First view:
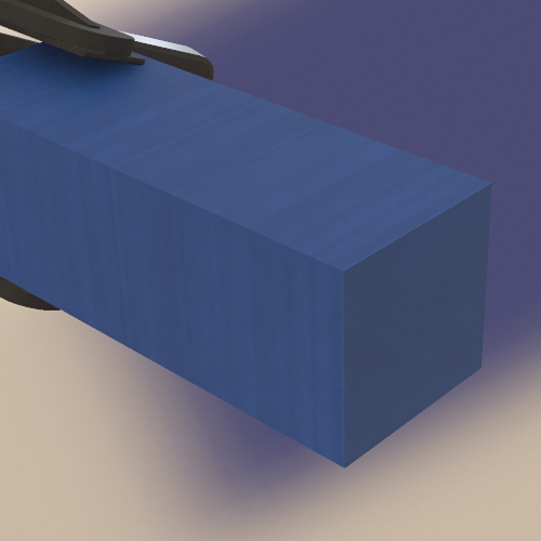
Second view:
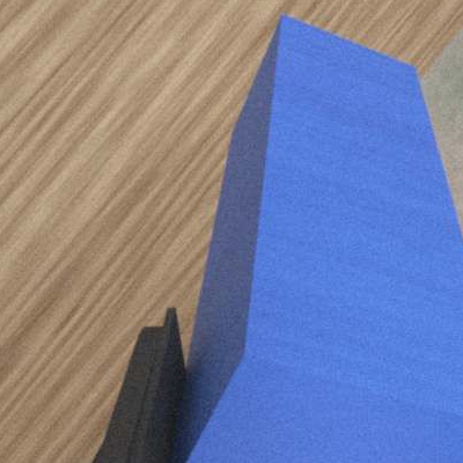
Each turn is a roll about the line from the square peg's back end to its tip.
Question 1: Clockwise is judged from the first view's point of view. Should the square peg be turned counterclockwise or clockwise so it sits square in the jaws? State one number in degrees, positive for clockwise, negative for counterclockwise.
23.7
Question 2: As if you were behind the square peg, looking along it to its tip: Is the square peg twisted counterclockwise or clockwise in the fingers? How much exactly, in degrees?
23.7 degrees clockwise
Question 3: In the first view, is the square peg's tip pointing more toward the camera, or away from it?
toward
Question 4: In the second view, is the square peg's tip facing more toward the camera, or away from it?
away
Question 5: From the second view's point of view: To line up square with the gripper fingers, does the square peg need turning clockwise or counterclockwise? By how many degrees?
23.7 degrees counterclockwise
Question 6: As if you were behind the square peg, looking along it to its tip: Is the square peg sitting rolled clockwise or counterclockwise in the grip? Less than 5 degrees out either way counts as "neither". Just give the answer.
clockwise
